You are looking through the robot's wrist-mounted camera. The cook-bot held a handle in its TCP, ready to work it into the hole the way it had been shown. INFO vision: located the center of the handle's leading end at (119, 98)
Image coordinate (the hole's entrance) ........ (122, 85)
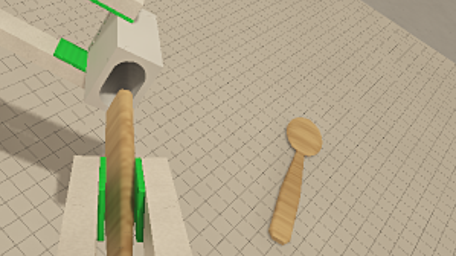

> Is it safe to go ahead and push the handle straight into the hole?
Yes. It's lined up and straight, so guide it straight in.

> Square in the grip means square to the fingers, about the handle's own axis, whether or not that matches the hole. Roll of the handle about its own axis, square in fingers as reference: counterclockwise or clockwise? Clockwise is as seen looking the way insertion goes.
clockwise

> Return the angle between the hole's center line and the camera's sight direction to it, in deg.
34

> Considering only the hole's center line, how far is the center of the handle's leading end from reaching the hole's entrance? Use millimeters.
9.2 mm

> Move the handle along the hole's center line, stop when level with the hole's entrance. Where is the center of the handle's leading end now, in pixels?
(118, 83)
